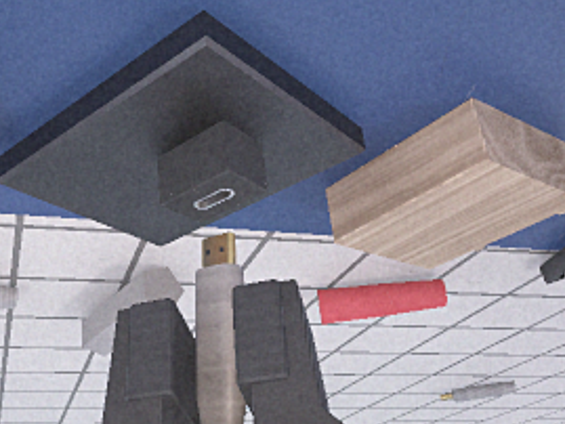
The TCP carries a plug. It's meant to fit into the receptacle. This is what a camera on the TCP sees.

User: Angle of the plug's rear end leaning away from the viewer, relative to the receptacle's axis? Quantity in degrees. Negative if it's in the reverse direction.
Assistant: +9
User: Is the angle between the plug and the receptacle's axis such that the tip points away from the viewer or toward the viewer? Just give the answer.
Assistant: Toward
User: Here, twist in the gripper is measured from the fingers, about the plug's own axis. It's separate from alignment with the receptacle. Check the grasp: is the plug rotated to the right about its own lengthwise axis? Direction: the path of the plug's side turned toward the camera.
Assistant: No
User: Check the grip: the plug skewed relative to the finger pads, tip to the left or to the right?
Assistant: Right
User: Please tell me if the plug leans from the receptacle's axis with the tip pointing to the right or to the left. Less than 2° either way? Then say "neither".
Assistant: Right
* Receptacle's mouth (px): x=213, y=199
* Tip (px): x=218, y=236
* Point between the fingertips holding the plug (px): x=216, y=322
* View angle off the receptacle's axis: 61°
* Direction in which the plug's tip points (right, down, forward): [0.00, -0.97, 0.24]
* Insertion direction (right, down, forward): [-0.05, -0.92, 0.39]
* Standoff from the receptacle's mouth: 9 mm
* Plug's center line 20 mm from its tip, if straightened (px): x=227, y=327
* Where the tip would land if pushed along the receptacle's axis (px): x=214, y=198
